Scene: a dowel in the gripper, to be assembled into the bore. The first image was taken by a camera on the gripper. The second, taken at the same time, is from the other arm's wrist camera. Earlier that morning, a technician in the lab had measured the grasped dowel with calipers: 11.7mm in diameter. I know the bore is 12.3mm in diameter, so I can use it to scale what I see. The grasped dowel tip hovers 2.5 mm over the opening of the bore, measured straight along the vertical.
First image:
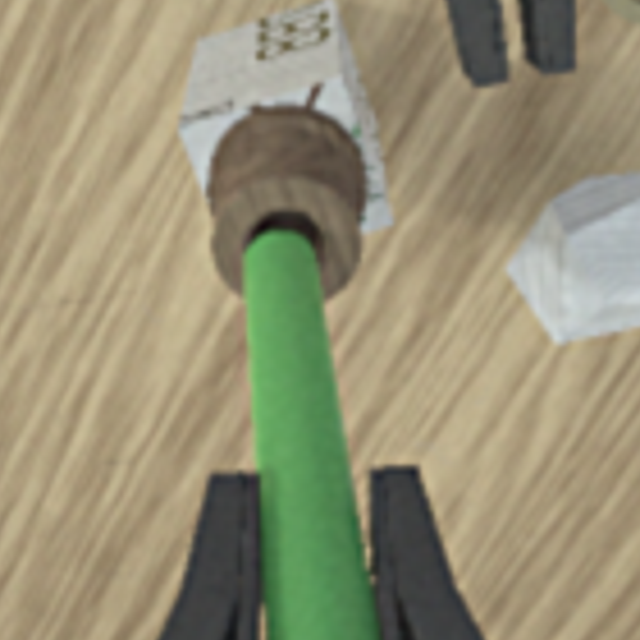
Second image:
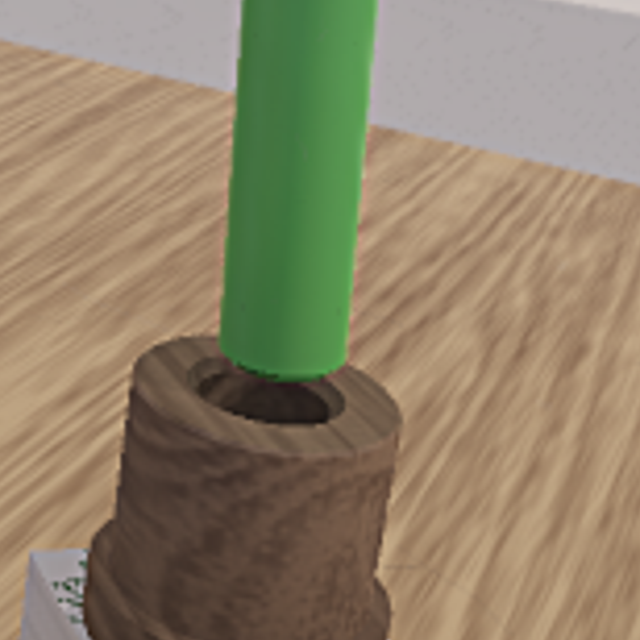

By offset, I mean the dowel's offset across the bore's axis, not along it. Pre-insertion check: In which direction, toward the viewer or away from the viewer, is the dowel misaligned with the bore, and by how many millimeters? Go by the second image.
Away from the viewer, 1.3 mm
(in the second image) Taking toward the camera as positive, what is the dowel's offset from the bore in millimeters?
-1.3 mm
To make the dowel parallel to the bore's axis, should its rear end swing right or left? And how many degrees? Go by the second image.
3.6 degrees right
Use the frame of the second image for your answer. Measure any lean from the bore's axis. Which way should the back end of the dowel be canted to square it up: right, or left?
It should be canted right.
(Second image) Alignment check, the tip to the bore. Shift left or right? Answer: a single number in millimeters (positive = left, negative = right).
1.0
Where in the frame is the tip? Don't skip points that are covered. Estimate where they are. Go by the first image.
(279, 260)
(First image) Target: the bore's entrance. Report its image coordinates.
(287, 247)
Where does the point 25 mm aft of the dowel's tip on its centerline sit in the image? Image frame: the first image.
(289, 346)
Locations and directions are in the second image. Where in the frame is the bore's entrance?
(265, 388)
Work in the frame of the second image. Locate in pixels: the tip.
(280, 361)
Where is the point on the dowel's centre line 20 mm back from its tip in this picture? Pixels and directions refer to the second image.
(296, 160)
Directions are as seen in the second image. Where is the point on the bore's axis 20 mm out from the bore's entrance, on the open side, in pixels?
(295, 189)
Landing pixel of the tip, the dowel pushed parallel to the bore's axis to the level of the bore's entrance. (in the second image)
(276, 385)
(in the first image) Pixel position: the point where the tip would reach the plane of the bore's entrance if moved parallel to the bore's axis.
(279, 252)
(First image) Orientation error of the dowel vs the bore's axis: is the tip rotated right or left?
left
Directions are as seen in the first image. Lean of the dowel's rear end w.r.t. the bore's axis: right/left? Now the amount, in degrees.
3.7 degrees right
